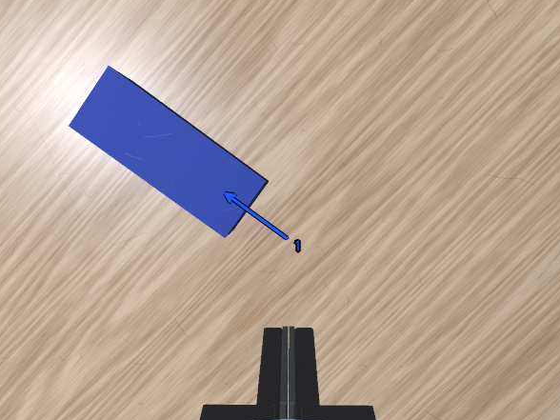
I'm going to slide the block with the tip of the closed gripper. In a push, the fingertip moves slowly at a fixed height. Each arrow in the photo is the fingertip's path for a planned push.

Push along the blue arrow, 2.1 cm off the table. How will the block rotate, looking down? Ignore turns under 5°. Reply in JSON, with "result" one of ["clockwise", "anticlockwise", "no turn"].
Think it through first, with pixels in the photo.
The push goes from [286, 237] to [226, 193].
In the photo, it goes mostly left.
The center of mass is at [176, 155]. Projected to the push's height, it's at [171, 154].
The push's line passes through the center of mass.
Pushing left, through the center of mass, slides it with almost no turn.
Answer: {"result": "no turn"}
